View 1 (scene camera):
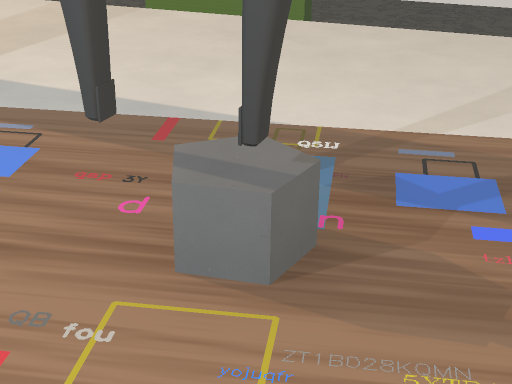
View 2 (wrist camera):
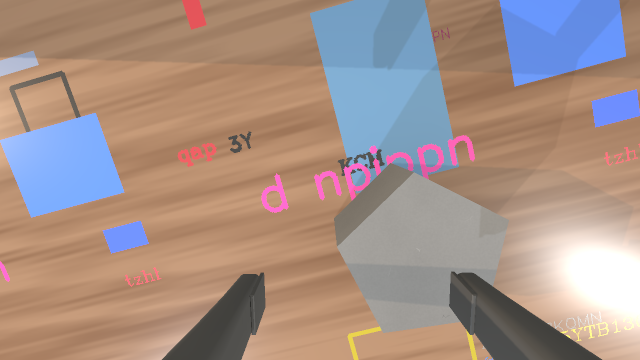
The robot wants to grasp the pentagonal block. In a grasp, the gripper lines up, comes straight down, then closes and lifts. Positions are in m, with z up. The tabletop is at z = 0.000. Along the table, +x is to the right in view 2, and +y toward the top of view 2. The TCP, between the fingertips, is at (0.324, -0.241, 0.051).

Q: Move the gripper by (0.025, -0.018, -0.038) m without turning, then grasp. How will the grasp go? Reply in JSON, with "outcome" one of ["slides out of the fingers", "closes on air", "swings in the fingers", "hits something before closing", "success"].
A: {"outcome": "success"}

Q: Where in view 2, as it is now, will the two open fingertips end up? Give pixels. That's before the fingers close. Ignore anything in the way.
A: (335, 286) and (469, 285)

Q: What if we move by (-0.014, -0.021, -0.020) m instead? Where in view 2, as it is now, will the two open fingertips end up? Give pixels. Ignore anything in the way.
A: (242, 312) and (392, 311)

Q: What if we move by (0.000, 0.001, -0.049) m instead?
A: (284, 238) and (409, 237)

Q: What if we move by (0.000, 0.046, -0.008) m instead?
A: (266, 152) and (447, 149)
